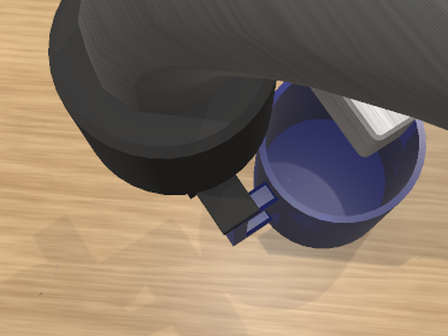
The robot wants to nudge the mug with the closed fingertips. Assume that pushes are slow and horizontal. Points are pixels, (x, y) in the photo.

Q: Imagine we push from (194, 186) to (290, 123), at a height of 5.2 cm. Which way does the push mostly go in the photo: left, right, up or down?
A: right

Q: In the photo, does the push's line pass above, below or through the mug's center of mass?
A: Above it

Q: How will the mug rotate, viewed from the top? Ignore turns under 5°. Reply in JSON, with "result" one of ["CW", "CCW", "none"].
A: {"result": "CW"}
